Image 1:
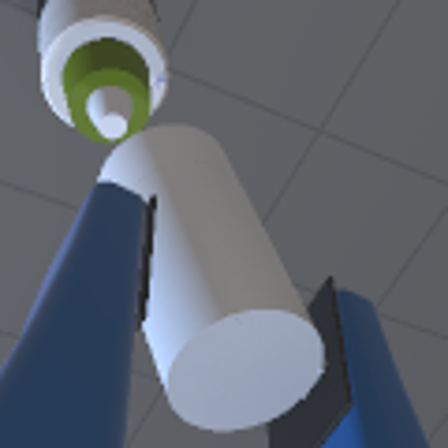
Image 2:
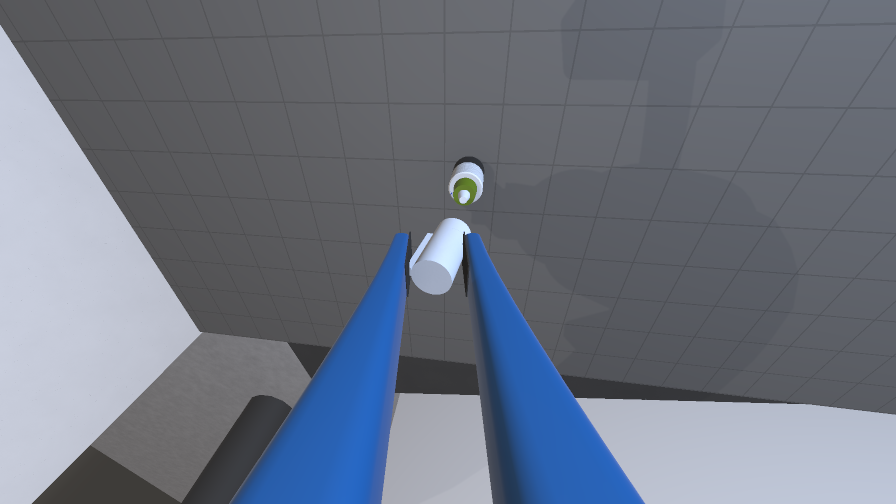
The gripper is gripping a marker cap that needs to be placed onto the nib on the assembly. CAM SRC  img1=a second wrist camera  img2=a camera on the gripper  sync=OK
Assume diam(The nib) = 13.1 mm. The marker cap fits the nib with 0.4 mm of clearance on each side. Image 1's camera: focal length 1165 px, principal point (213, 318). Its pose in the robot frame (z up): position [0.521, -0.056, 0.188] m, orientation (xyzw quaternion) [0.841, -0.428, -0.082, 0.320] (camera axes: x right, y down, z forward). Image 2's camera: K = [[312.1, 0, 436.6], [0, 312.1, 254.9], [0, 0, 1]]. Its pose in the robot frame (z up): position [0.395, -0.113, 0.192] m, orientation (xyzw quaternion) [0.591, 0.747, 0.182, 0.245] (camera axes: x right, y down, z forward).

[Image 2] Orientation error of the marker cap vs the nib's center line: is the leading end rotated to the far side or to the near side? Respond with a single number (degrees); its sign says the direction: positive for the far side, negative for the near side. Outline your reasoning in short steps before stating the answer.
Leading end at (454, 233)
30 mm back along its center line: (434, 271)
If it were straight, that would be at (445, 272)
The difference has a component of 1.7 px to the far side
At about 2.01 px/mm, that's 1.7 / 2.01 = 0.8 mm
Its back end leans asin(0.8 / 30) = 2° that way, so its leading end points to the near side
So: -2
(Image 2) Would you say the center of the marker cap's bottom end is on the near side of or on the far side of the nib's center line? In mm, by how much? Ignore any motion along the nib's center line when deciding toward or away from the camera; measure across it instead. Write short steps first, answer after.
Image 2: leading end at (454, 233), nib at (463, 200)
Image 1: leading end at (163, 181), nib at (112, 126)
Let g be the gap along the axis, d the offset away from image 2's camera, and s the offset to the right in image 2
s ≈ -1.1 mm
In image 2 it looks 15.7 mm out along the axis: 0.42 g + 0.91 d + 0.01 s = 15.7
In image 1 it looks 7.3 mm out along the axis: 0.48 g - 0.67 d - 0.57 s = 7.3
Solving: g = 23.1 mm, d = 6.6 mm
So: far side, 6.6 mm
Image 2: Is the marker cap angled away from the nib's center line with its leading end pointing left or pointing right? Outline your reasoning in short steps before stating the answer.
Leading end at (454, 233)
30 mm back along its center line: (434, 271)
If it were straight, that would be at (445, 272)
The difference has a component of 11.4 px left
At about 2.56 px/mm, that's 11.4 / 2.56 = 4.5 mm
Its back end leans asin(4.5 / 30) = 9° that way, so its leading end points right
So: right
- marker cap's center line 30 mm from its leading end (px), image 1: (233, 344)
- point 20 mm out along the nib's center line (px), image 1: (123, 203)
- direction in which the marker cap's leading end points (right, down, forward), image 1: [-0.27, -0.64, 0.72]
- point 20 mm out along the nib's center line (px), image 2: (459, 218)
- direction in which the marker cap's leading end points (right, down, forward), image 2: [0.30, -0.55, 0.78]
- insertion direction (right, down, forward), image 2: [0.15, -0.56, 0.81]
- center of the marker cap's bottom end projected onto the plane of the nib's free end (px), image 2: (458, 211)
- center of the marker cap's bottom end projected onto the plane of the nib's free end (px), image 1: (145, 94)
